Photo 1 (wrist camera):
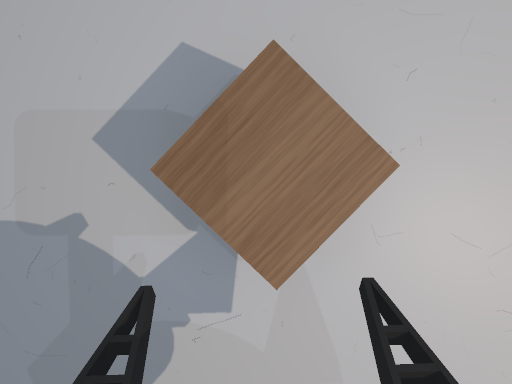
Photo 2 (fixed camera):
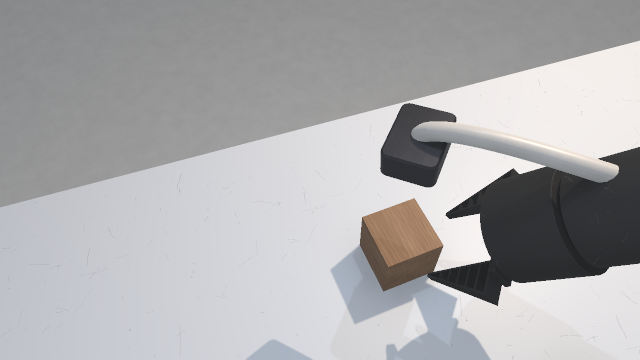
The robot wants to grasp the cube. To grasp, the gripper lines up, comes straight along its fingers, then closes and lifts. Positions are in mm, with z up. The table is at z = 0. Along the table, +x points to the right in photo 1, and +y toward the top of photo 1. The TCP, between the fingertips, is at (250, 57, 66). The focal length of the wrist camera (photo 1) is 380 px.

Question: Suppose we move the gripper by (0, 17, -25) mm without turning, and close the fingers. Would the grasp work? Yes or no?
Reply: No
